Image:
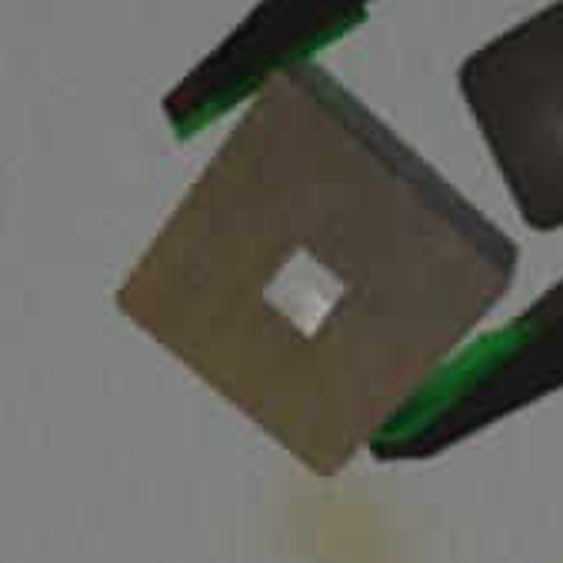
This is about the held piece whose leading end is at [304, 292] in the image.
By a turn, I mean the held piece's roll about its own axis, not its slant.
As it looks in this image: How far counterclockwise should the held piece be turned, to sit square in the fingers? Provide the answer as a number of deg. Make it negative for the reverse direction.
-19
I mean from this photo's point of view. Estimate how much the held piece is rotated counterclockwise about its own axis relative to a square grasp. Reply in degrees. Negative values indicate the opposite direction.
19
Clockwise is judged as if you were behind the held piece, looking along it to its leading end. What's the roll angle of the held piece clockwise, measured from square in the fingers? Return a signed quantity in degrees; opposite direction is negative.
19
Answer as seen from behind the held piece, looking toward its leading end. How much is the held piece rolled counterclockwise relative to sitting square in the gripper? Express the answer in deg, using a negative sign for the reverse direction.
-19
